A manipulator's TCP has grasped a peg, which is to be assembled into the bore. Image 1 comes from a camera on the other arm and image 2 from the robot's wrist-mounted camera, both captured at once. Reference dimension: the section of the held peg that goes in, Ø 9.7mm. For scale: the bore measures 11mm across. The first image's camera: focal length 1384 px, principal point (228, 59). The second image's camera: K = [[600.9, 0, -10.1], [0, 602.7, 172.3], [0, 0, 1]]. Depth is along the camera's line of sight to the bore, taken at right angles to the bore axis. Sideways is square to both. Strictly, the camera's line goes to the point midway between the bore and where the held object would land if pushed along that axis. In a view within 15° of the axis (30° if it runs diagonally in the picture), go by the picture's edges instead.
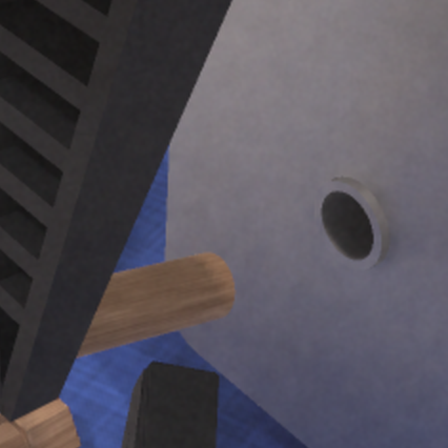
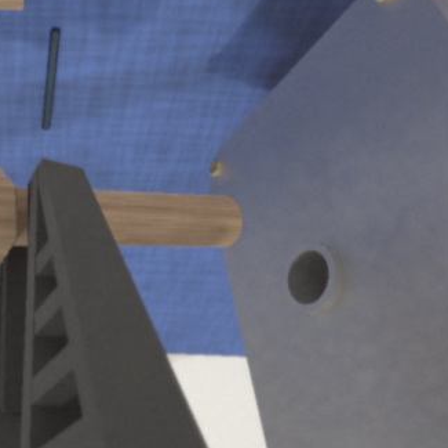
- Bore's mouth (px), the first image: (346, 225)
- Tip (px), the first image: (211, 285)
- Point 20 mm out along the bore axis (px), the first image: (246, 275)
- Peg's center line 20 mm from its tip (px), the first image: (102, 313)
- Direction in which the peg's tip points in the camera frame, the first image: [0.72, -0.07, 0.69]
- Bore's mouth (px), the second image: (307, 276)
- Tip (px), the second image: (223, 221)
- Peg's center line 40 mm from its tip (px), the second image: (31, 216)
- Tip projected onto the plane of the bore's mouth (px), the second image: (319, 245)
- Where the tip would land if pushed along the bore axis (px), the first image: (320, 232)

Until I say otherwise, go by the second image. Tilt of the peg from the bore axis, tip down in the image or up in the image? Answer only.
Up

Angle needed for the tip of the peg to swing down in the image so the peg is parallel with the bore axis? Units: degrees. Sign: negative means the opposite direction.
11

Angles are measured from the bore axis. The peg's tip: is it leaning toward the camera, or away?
away

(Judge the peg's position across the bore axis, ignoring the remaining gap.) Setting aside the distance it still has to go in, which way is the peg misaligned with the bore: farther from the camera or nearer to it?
Nearer

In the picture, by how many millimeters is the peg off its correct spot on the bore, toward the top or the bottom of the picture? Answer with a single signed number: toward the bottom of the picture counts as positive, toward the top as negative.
-7 mm

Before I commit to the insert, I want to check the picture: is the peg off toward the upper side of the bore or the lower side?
It's off toward the upper side in the picture.
